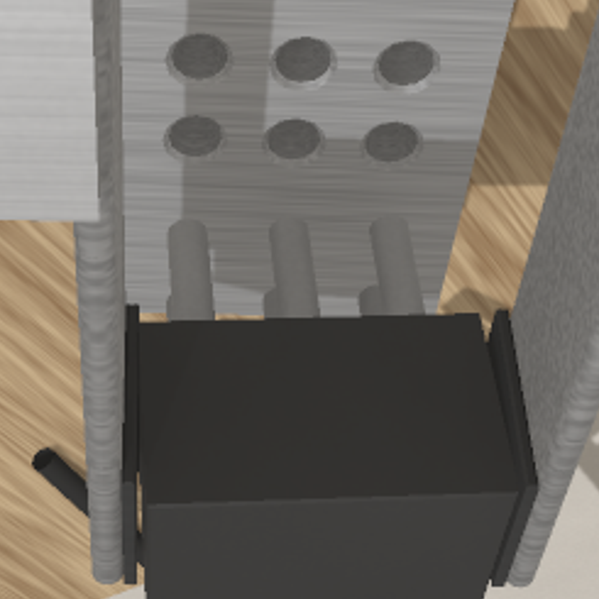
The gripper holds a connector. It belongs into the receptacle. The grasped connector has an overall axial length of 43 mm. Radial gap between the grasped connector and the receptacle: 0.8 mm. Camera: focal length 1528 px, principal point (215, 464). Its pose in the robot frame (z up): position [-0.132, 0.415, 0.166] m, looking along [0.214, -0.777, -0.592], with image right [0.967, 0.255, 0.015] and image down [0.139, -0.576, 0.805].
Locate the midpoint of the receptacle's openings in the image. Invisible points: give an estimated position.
(298, 105)
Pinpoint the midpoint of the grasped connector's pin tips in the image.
(284, 266)
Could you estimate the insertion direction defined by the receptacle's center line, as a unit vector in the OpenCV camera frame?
[-0.01, -0.81, 0.59]
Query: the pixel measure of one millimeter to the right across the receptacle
8.5
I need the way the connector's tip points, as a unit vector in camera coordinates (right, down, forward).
[-0.07, -0.81, 0.59]
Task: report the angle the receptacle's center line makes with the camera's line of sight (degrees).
40.6°
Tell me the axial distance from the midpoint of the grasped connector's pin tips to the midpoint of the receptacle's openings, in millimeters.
12.2 mm
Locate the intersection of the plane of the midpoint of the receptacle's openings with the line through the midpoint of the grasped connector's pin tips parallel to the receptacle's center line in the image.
(280, 196)
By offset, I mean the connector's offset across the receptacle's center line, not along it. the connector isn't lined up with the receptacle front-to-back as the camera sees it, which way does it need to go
forward, toward the camera
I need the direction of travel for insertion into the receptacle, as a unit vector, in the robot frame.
[0.00, 0.00, -1.00]
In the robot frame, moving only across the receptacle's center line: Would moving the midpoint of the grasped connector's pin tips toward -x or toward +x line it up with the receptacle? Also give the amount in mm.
-x, 2.2 mm
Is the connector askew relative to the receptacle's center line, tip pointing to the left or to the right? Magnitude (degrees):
left, 2.9°
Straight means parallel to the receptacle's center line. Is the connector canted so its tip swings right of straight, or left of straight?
Left
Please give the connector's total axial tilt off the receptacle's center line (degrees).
3.0°
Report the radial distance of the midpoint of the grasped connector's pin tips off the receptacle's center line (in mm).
14.8 mm
